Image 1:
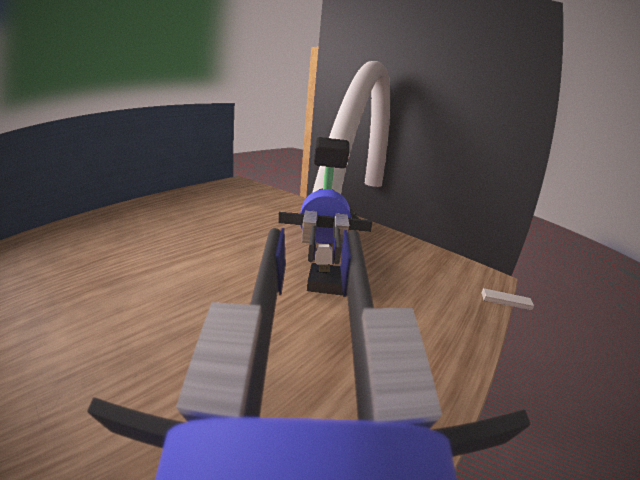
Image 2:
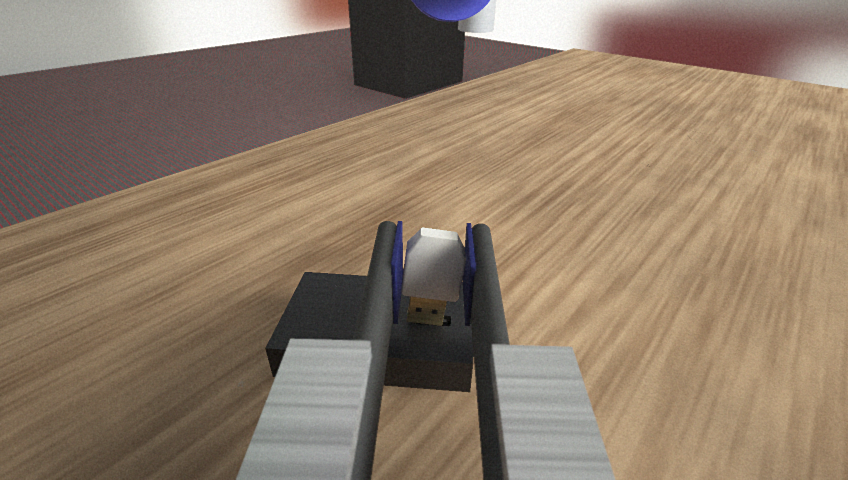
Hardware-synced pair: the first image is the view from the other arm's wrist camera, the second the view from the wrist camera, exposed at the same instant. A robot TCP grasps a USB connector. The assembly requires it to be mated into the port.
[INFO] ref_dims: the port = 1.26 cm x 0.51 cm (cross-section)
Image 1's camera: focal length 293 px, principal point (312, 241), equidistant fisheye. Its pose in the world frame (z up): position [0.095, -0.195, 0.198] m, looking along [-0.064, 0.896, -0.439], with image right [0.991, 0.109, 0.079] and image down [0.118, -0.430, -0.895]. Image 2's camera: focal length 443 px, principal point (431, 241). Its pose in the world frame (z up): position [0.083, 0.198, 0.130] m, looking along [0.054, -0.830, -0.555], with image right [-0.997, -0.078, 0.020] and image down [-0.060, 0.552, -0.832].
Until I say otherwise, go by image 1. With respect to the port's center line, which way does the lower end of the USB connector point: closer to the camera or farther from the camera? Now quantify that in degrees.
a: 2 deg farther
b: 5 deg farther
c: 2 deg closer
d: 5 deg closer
b
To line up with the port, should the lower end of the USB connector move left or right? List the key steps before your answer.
Lower end at (324, 270), port at (322, 271)
Gap along the axis ≈ 1.0 mm
Pushed straight in, it lands at (324, 271)
Its miss has a component of 2.4 px right
Scale that way ≈ 0.88 px/mm
Offset = 2.4 / 0.88 = 2.7 mm
=> left
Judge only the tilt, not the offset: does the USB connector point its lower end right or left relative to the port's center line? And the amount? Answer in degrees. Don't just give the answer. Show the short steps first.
Lower end at (324, 270)
30 mm back along its center line: (323, 248)
If it were straight, that would be at (327, 247)
The difference has a component of 3.3 px left
At about 0.93 px/mm, that's 3.3 / 0.93 = 3.5 mm
Its top leans asin(3.5 / 30) = 7° that way, so its lower end points right
=> right, 7 deg
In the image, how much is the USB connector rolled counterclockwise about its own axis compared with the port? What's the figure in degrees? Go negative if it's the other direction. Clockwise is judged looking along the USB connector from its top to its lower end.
3
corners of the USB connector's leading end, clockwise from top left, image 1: (319, 269), (329, 269), (329, 271), (319, 272)
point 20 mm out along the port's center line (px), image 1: (323, 256)
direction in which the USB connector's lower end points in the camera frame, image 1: [0.05, 0.86, 0.51]
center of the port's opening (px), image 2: (432, 319)
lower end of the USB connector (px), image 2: (424, 319)
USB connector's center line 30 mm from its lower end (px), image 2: (437, 243)
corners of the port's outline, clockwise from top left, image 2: (415, 313), (451, 316), (450, 326), (413, 323)
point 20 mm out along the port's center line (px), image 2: (433, 273)
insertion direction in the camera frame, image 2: [-0.02, 0.83, 0.55]
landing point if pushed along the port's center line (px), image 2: (424, 322)
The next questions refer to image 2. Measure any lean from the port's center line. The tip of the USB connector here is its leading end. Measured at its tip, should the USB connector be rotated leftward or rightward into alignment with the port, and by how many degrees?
Rightward, 7°
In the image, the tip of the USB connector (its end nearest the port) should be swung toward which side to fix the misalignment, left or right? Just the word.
right
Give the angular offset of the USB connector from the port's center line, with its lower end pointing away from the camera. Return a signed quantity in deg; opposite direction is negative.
-5
